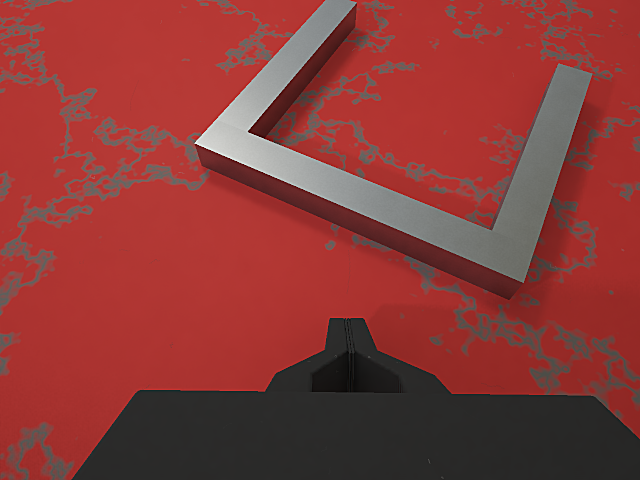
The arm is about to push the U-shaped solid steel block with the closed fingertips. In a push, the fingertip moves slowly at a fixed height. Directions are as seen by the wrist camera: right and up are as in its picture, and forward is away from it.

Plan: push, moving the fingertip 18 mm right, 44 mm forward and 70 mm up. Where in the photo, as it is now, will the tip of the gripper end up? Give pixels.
(379, 171)

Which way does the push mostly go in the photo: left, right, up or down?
up

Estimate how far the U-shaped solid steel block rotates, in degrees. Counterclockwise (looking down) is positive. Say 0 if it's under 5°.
0
